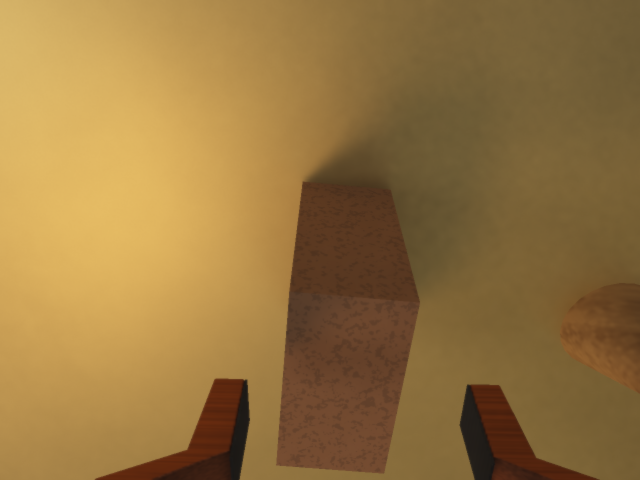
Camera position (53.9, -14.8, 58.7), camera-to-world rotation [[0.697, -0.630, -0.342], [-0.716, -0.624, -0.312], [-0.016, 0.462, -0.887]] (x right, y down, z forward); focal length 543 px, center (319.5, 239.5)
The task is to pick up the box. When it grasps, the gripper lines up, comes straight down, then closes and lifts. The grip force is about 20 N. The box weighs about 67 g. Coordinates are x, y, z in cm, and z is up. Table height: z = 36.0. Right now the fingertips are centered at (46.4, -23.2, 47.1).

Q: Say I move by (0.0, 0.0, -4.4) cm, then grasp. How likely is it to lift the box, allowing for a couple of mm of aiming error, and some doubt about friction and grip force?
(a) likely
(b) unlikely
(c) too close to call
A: a
